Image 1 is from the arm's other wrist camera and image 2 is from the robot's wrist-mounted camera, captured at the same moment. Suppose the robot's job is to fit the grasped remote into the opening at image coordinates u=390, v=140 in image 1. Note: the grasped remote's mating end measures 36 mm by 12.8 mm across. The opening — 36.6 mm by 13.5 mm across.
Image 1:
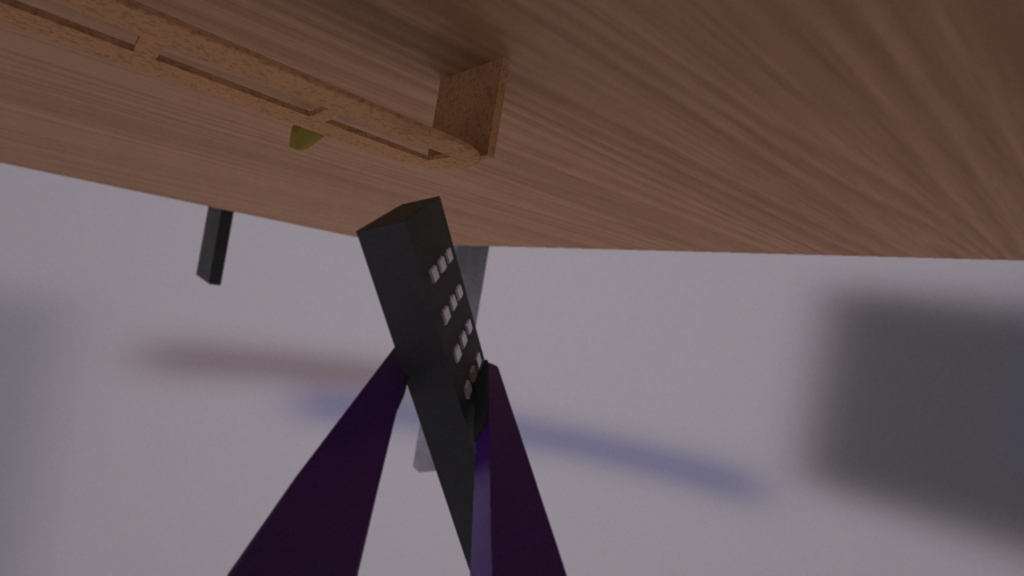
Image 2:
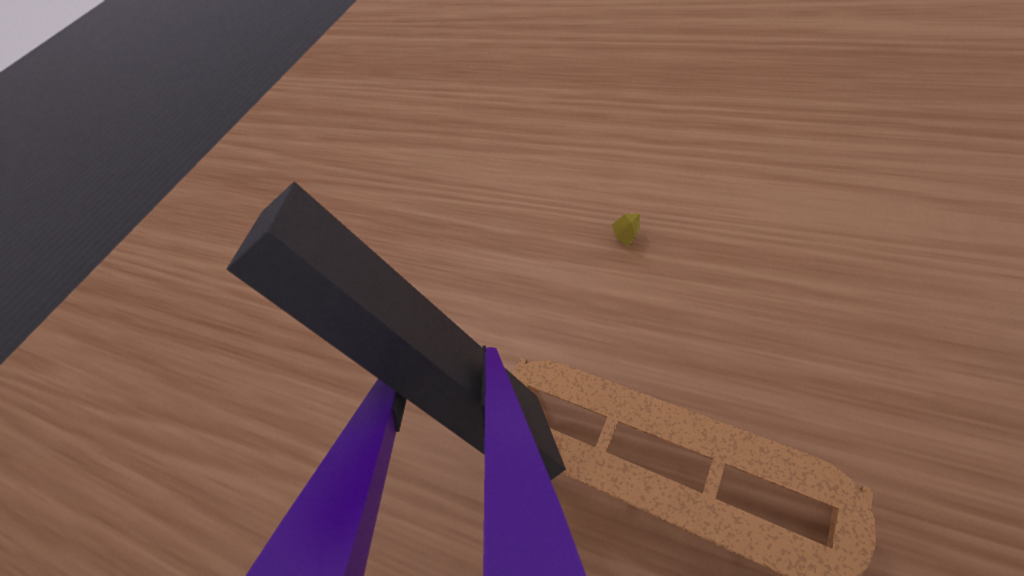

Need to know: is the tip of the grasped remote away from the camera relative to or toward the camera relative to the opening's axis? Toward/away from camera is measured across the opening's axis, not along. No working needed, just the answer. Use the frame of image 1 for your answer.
toward

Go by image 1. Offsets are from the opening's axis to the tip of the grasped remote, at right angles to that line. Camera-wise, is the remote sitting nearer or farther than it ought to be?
nearer

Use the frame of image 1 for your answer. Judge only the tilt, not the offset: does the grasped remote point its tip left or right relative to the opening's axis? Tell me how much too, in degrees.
left, 26.4°

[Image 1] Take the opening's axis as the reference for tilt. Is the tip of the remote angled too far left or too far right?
Too far left

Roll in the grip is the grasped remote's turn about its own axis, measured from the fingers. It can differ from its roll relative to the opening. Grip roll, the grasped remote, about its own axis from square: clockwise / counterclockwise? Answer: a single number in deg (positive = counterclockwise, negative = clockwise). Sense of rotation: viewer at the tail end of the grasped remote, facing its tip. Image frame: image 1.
12.7

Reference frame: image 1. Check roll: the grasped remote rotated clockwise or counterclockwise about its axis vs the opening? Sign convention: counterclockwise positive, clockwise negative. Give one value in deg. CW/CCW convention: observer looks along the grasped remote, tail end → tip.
-40.3

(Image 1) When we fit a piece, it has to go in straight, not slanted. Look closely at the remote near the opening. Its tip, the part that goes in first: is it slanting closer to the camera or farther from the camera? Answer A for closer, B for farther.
A

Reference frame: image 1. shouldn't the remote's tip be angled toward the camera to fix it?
no

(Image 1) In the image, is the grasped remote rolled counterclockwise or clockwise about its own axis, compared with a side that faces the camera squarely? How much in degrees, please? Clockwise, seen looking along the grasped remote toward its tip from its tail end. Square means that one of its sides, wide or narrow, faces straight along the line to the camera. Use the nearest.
counterclockwise, 20.1°
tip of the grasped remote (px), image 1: (402, 211)
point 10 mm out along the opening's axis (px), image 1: (385, 172)
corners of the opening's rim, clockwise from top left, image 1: (324, 122), (343, 114), (451, 156), (428, 160)
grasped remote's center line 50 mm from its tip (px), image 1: (449, 369)
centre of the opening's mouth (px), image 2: (559, 414)
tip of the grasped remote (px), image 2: (536, 440)
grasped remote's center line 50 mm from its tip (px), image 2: (442, 363)
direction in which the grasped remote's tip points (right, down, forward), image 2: [0.60, 0.62, 0.50]
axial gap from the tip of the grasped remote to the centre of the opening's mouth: 23.3 mm
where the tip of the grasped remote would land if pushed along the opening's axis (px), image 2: (545, 459)
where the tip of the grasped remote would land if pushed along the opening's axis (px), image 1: (416, 129)
